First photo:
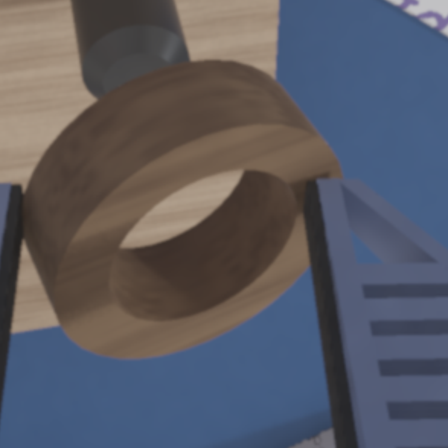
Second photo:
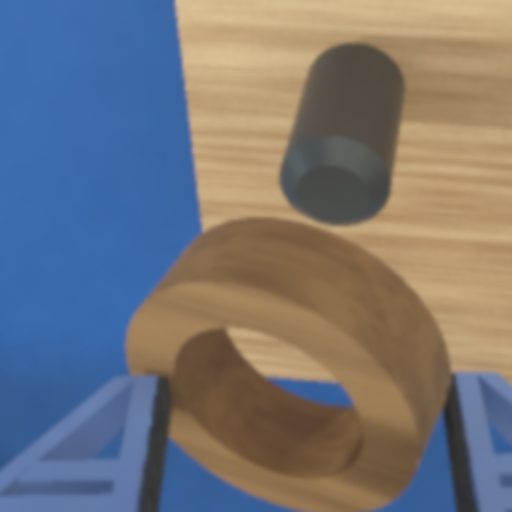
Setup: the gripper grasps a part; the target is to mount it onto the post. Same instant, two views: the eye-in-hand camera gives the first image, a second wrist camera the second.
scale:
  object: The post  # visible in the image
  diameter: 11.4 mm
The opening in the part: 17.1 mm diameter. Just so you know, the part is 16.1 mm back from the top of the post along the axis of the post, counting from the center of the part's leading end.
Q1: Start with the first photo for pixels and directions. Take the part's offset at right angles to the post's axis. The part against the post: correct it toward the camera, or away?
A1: away

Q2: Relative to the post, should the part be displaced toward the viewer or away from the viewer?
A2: Away from the viewer

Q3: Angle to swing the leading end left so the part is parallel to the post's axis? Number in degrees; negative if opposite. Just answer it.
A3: -15

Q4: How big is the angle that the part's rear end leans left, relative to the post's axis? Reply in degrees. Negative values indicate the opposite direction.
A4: -15
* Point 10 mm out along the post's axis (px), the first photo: [154, 151]
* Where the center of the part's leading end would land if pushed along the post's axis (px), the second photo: [332, 219]
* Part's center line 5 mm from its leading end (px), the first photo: [187, 217]
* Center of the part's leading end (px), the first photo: [163, 177]
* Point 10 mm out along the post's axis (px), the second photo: [317, 262]
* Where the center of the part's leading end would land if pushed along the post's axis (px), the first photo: [137, 57]
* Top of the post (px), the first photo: [139, 80]
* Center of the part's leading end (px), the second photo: [308, 335]
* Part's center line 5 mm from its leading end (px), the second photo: [284, 375]
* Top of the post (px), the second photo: [332, 195]

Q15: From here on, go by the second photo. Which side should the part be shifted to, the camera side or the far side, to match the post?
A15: The camera side, 3 mm.

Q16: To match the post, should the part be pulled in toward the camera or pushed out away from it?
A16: Pulled in
